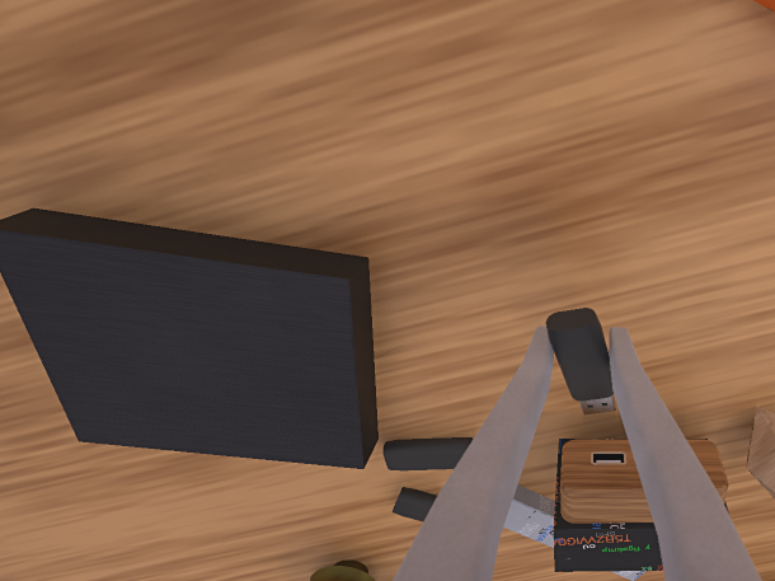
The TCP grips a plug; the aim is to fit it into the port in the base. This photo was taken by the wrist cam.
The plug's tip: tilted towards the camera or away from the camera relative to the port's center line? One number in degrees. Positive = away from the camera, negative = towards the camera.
18

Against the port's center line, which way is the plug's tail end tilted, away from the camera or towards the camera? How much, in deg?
Towards, 18°

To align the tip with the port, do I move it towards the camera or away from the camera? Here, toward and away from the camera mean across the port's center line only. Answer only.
Away

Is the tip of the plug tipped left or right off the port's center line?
Right

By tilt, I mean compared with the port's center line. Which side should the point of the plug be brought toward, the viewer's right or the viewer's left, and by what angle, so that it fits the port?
The viewer's left, 11°
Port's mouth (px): [608, 458]
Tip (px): [599, 408]
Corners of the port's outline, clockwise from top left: [593, 453], [623, 453], [624, 462], [593, 462]
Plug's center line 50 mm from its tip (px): [571, 321]
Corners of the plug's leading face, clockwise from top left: [583, 404], [615, 400], [616, 411], [584, 415]
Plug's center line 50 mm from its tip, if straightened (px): [604, 289]
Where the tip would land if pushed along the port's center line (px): [597, 463]
